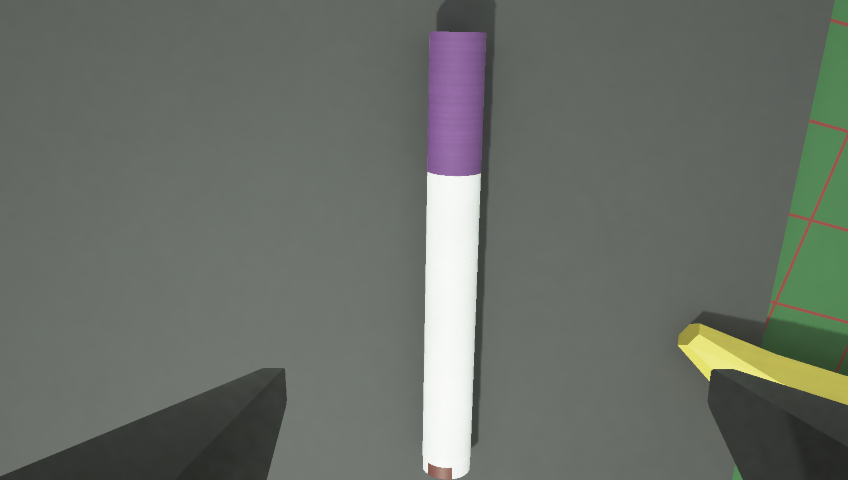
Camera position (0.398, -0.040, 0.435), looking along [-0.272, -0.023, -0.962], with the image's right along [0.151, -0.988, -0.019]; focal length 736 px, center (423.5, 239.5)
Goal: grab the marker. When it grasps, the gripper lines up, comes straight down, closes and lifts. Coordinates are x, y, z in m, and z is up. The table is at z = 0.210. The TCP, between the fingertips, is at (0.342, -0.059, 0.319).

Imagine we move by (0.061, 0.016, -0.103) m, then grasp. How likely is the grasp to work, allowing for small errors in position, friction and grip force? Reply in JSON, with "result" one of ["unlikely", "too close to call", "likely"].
{"result": "too close to call"}

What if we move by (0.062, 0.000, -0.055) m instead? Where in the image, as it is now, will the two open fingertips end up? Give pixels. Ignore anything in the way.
(362, 23) and (692, 20)

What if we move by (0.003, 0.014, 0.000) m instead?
(204, 356) and (630, 357)

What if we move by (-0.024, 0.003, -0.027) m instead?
(284, 423) and (622, 425)

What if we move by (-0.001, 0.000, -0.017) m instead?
(302, 348) and (677, 349)

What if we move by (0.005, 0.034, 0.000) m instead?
(90, 330) and (518, 331)

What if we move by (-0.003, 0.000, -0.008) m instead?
(292, 381) and (689, 382)

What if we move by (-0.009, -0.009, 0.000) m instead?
(330, 437) and (745, 439)

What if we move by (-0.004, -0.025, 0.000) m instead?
(427, 424) and (846, 426)
